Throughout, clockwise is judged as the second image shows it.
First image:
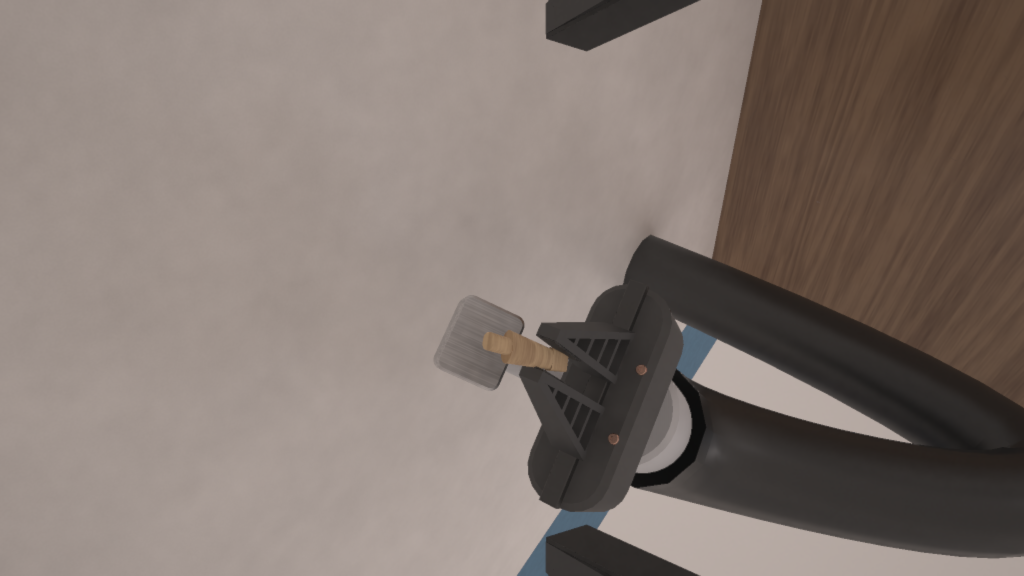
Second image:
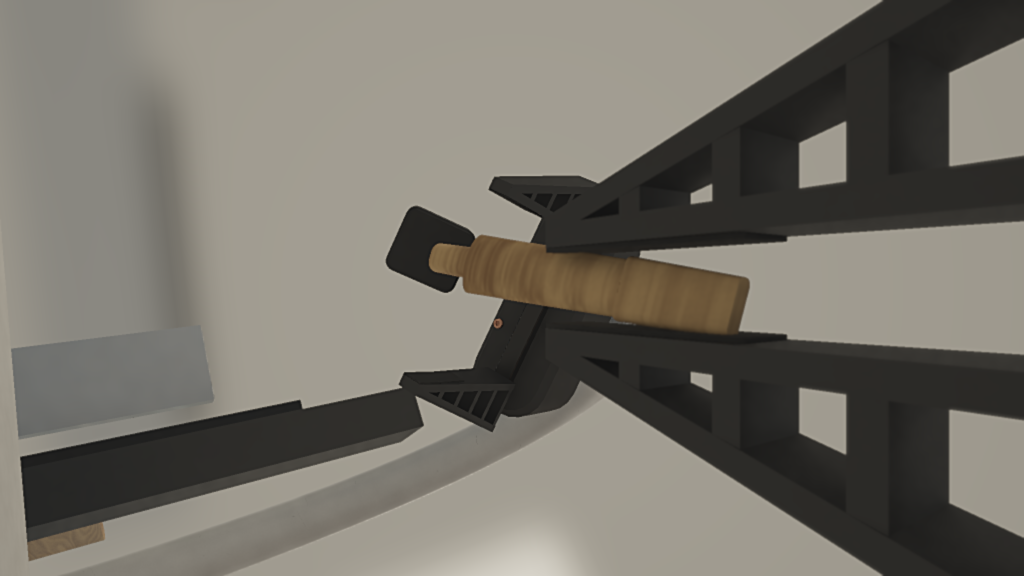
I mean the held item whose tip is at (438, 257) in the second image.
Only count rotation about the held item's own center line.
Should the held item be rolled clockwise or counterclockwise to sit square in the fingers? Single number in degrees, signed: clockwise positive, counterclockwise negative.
-14.2

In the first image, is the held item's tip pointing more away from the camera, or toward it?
Toward

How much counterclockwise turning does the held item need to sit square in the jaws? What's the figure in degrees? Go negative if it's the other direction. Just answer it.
+14.2
